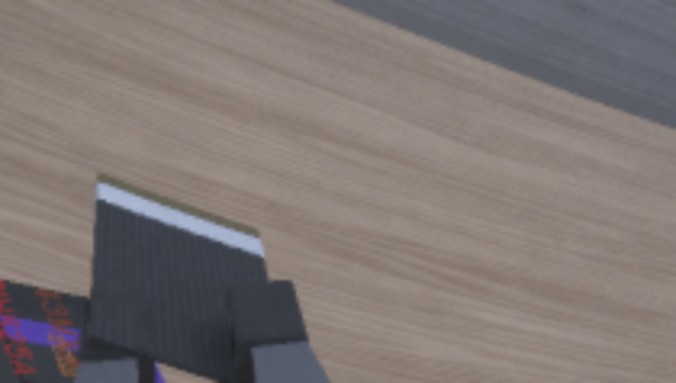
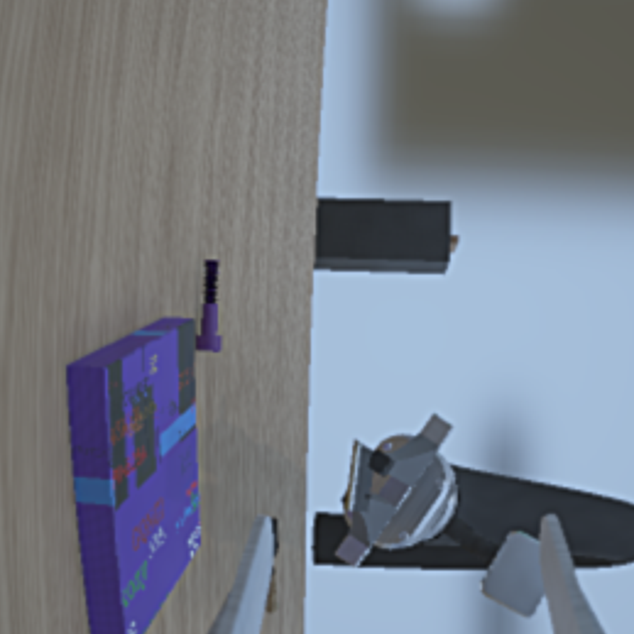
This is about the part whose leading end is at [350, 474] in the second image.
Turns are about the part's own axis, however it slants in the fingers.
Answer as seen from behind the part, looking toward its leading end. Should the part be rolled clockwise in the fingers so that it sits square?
No
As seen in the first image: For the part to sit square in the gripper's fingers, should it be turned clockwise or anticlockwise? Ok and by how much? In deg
Anticlockwise, 27.9°
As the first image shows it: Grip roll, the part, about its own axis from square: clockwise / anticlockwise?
Clockwise
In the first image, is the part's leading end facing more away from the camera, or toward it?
Away
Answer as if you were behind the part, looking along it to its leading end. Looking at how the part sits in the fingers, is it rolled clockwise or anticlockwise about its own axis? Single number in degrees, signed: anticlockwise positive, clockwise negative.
-27.9
